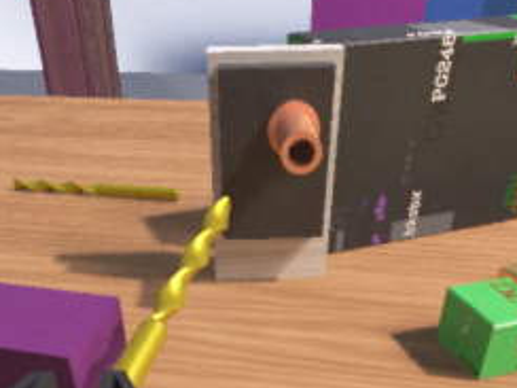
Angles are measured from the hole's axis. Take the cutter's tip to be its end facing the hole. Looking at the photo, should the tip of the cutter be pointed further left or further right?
It should be pointed further left.
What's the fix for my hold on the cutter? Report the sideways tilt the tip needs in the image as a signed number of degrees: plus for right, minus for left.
-20°
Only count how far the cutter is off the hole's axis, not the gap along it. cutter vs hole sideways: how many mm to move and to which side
20.4 mm, right
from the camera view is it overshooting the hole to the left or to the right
to the left
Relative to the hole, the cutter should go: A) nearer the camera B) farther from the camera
A
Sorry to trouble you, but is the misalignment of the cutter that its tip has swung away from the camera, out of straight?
No
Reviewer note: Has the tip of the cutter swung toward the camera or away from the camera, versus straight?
The tip has swung 6° toward the camera.
